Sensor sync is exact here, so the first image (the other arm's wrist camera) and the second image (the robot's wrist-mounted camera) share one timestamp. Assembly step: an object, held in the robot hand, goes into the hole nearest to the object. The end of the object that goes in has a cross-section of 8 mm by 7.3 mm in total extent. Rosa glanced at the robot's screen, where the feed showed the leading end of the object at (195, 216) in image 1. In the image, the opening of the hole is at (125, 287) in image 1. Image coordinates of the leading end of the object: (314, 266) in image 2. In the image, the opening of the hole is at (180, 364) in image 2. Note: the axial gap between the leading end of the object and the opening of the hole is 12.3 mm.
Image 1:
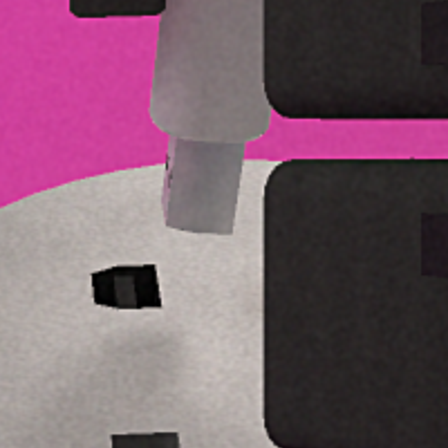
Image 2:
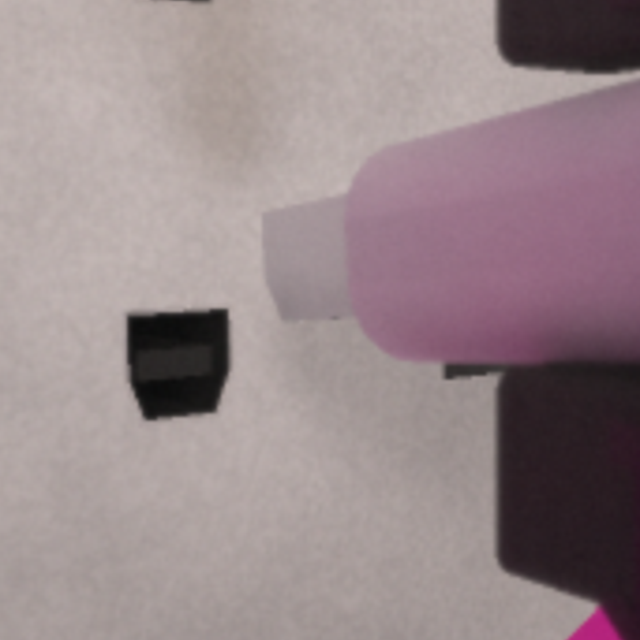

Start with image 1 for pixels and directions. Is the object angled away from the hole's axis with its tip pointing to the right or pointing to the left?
Left
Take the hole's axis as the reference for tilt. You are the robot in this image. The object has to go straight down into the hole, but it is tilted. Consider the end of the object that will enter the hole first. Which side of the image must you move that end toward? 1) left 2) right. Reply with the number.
2
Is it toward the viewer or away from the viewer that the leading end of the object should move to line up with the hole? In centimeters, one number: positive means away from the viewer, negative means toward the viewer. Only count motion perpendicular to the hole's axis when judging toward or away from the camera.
0.29
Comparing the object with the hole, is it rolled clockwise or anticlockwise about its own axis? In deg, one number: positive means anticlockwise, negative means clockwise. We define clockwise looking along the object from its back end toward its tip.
-1
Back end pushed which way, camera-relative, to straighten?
Toward the camera.
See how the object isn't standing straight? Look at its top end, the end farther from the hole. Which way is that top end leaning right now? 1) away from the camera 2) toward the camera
1
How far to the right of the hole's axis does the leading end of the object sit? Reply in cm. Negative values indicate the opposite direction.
0.79
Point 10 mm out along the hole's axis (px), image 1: (125, 217)
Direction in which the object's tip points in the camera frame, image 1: [-0.07, 0.89, 0.46]
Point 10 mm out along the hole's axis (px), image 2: (251, 378)
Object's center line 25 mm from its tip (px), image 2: (563, 233)
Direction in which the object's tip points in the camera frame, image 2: [-0.51, 0.10, 0.86]
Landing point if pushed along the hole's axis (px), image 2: (221, 260)
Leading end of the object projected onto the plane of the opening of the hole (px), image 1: (193, 303)
